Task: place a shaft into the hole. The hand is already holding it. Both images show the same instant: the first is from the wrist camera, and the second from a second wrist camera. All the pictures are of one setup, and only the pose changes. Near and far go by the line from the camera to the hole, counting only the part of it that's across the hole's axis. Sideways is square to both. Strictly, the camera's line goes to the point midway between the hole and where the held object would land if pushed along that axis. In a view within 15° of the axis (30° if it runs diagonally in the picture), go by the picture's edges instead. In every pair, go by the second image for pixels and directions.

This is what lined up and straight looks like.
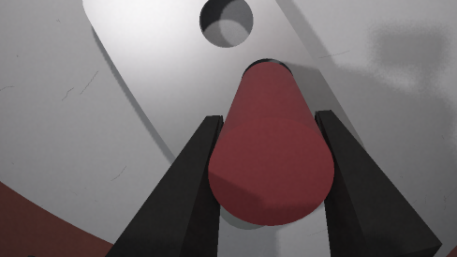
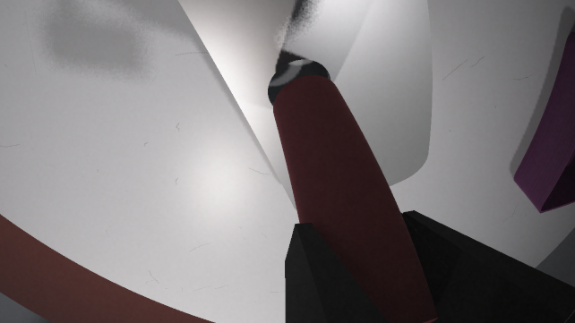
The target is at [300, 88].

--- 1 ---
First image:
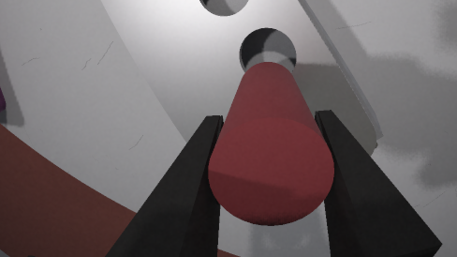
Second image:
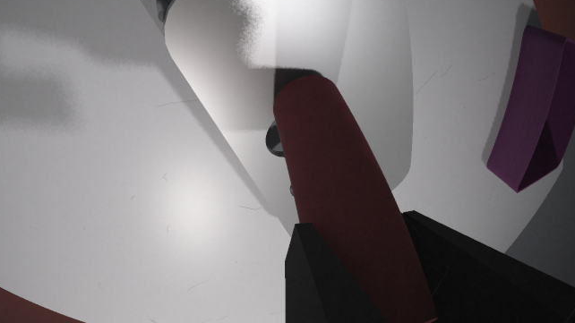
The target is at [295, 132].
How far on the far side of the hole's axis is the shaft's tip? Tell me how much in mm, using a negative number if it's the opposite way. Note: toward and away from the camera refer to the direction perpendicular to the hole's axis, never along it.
-12.4
